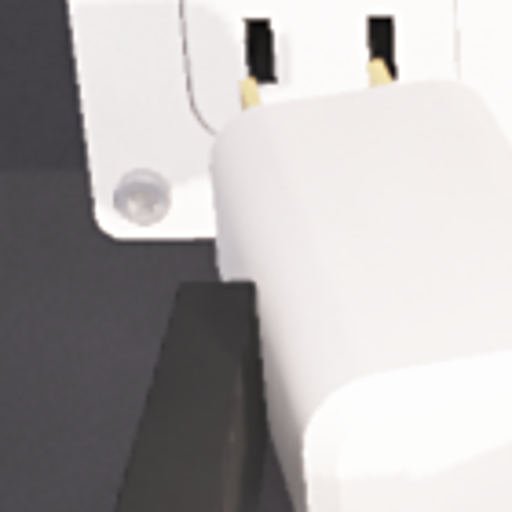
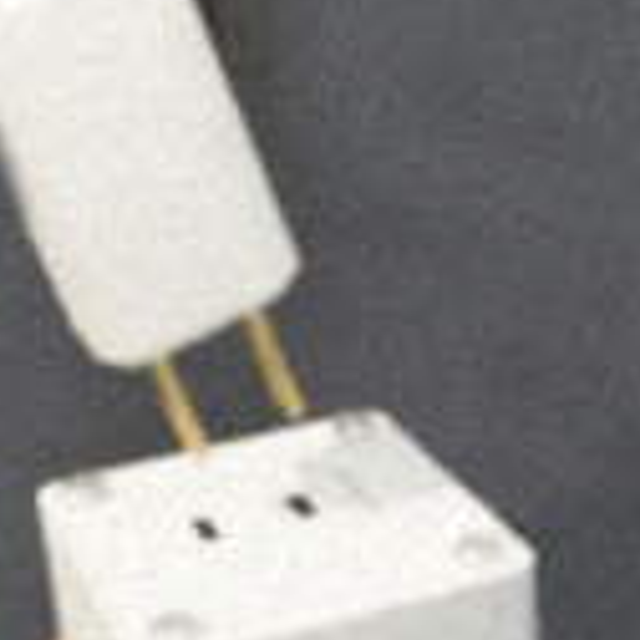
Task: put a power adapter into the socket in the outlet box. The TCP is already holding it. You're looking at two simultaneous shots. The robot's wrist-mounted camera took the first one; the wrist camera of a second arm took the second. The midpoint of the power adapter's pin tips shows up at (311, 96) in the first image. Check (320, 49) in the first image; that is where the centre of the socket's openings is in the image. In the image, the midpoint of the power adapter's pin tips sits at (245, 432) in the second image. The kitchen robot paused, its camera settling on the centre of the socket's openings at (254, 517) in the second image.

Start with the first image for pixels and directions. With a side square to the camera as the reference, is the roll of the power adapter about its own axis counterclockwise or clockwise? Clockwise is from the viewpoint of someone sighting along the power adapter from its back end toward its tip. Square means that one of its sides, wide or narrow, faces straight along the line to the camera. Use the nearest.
clockwise
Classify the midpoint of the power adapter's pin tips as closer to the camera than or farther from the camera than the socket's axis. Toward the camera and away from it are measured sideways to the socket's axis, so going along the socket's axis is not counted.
closer
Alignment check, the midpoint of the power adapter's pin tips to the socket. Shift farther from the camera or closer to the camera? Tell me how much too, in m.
farther, 0.0009 m
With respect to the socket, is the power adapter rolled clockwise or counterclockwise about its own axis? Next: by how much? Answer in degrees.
0°
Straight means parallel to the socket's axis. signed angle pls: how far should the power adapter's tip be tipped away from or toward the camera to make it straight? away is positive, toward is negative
-3°
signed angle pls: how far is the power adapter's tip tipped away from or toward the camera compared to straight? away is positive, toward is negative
+3°
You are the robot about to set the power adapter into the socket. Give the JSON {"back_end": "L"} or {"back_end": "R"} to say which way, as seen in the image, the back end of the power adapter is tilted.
{"back_end": "R"}
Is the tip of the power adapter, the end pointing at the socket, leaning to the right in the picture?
No
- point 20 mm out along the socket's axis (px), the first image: (306, 142)
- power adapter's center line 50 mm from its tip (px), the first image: (437, 380)
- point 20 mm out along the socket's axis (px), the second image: (236, 372)
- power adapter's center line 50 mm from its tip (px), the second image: (88, 71)
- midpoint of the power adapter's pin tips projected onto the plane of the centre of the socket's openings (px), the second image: (256, 520)
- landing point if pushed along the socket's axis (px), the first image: (320, 41)
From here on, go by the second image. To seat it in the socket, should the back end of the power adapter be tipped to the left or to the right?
right
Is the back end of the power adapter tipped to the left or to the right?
left
